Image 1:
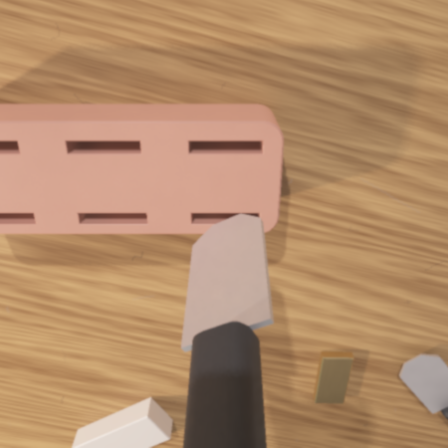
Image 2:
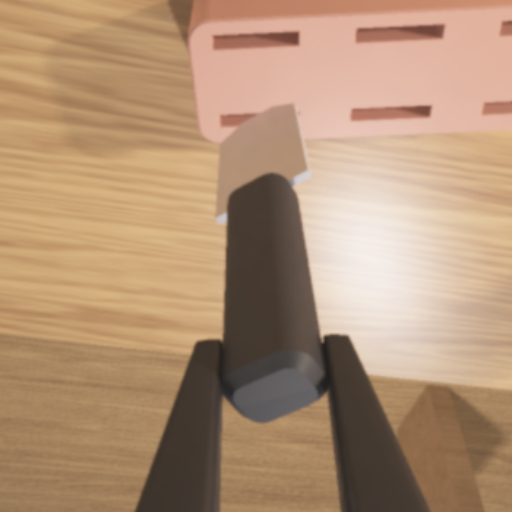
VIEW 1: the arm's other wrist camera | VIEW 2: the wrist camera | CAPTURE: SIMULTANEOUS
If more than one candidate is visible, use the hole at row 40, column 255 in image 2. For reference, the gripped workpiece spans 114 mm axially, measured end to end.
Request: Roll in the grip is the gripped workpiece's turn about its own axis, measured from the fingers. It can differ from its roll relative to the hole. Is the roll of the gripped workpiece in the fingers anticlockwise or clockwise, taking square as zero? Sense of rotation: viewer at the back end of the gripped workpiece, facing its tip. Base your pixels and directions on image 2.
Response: anticlockwise
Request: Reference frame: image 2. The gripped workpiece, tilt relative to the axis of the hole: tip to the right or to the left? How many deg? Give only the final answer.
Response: 1 deg left
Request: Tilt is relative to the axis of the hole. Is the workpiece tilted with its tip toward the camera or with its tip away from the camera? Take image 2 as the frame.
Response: It's tilted 10° with its tip away from the camera.
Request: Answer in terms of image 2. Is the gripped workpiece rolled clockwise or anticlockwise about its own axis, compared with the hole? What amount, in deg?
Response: 28 deg anticlockwise
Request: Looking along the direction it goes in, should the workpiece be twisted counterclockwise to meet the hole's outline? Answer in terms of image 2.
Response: No.
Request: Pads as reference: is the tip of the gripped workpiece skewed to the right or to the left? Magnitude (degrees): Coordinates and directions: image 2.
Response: 1 deg left
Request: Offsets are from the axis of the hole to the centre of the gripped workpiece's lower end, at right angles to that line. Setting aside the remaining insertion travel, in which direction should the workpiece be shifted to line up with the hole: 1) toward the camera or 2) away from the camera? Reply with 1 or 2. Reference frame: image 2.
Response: 1
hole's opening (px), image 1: [225, 218]
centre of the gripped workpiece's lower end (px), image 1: [227, 220]
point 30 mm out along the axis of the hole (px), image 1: [226, 254]
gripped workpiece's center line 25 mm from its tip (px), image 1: [226, 267]
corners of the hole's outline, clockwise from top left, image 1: [191, 213], [260, 213], [259, 224], [191, 224]
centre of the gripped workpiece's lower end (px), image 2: [257, 116]
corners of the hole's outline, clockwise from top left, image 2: [211, 35], [299, 31], [299, 45], [212, 50]
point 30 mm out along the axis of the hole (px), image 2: [257, 84]
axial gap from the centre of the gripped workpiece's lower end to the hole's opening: 27.4 mm
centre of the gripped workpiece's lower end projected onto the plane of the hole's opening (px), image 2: [256, 74]
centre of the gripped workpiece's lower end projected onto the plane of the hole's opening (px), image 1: [226, 190]
